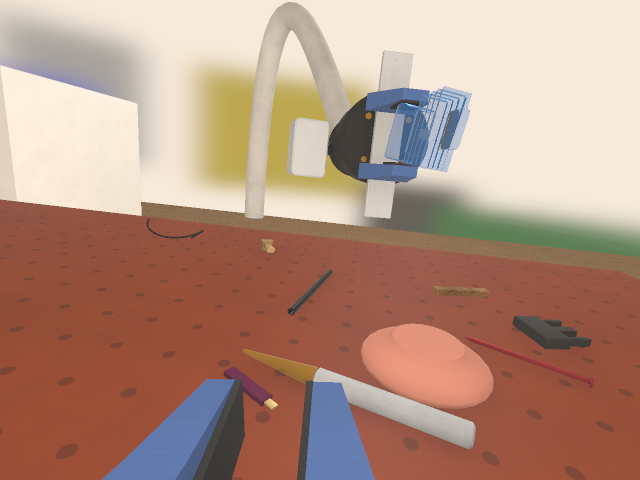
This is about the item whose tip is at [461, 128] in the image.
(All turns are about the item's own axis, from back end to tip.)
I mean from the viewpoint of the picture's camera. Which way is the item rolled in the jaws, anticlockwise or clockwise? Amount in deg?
8° clockwise
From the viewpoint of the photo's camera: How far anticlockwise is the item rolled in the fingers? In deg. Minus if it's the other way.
-8
